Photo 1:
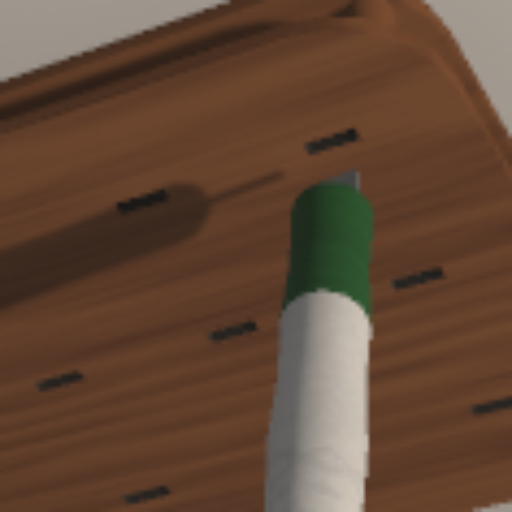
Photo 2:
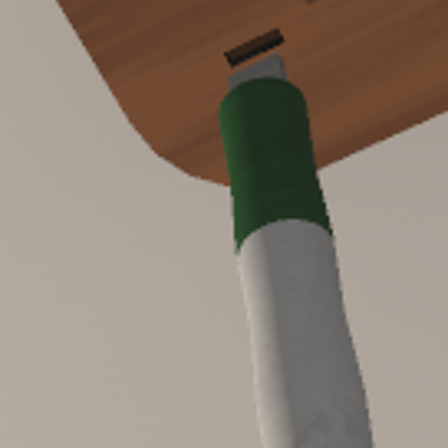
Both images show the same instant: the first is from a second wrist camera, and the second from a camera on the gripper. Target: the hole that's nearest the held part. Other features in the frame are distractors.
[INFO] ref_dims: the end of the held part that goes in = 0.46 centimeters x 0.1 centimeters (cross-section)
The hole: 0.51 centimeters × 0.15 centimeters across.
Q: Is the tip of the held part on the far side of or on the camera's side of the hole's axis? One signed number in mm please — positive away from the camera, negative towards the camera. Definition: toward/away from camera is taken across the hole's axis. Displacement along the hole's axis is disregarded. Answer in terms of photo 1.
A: 0.1
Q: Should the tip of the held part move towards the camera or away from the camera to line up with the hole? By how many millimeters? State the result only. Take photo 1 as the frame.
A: Towards, 0.1 mm
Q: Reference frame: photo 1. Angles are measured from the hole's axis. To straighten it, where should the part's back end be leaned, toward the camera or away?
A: It should be leaned away from the camera.
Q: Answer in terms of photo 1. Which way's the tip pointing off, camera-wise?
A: Away from the camera.
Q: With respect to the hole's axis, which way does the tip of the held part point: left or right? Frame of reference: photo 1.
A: Right
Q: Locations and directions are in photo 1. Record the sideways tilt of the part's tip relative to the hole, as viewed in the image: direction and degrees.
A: Right, 3°
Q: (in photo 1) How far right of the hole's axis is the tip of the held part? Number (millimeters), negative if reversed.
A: 0.0
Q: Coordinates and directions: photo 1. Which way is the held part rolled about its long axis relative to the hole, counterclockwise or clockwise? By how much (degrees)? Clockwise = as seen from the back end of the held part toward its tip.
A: Counterclockwise, 3 degrees
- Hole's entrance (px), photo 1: (332, 141)
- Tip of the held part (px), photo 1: (334, 182)
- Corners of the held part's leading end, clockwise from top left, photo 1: (308, 187), (355, 167), (360, 177), (313, 196)
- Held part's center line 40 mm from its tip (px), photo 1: (315, 474)
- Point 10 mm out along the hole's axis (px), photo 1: (335, 222)
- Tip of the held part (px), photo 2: (255, 68)
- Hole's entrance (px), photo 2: (254, 47)
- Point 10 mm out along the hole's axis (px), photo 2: (257, 92)
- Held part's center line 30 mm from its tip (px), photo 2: (299, 330)
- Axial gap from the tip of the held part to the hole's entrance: 5.0 mm
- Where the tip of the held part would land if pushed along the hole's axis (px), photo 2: (253, 46)
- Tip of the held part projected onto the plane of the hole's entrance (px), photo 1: (332, 142)
